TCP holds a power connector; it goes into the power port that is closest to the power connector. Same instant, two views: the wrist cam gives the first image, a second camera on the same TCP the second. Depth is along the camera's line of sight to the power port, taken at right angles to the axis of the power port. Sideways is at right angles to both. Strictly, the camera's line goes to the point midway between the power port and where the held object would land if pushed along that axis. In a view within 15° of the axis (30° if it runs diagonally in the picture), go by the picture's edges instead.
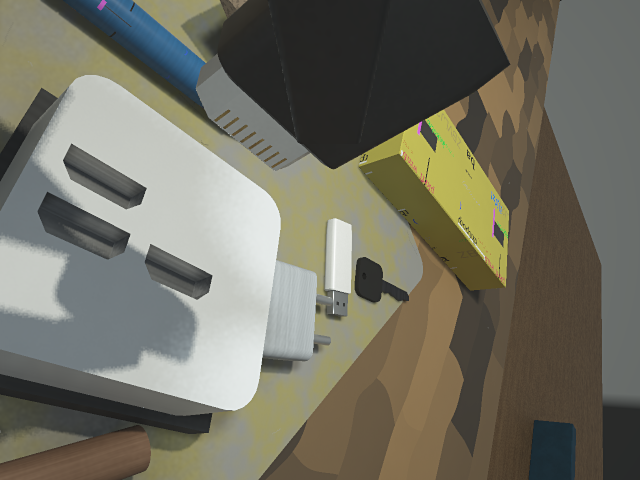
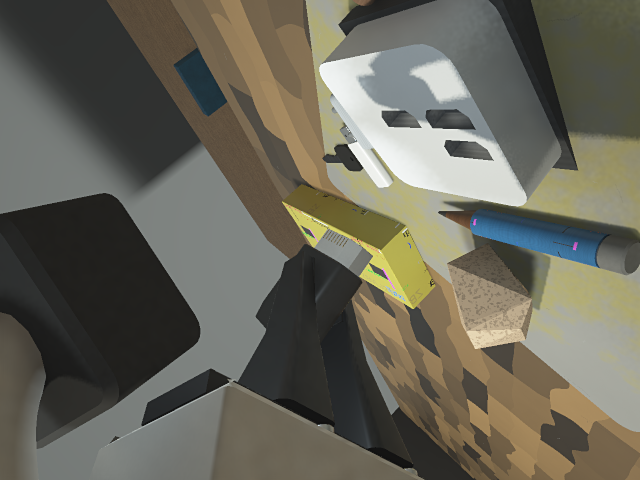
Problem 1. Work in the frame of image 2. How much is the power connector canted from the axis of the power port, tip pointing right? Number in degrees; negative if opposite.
-4

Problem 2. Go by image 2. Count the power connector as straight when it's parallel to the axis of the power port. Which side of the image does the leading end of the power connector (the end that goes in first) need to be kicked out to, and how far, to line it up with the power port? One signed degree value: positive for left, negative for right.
-4°

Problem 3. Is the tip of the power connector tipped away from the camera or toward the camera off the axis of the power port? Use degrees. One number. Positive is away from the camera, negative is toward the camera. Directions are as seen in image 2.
-4

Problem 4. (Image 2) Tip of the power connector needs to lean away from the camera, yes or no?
Yes
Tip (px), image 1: (245, 128)
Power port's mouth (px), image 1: (84, 229)
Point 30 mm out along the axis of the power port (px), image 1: (149, 188)
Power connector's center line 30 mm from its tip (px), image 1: (389, 27)
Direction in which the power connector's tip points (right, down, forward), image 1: [-0.79, 0.36, 0.50]
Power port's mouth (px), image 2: (447, 119)
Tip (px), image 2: (347, 240)
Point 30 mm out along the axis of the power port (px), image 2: (399, 177)
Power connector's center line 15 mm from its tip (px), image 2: (323, 274)
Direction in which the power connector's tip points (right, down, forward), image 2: [0.58, -0.81, 0.09]
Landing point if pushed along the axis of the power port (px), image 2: (446, 119)
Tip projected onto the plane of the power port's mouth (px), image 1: (85, 230)

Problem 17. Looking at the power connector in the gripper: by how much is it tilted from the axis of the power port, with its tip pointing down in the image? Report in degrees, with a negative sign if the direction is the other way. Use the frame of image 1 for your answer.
+2
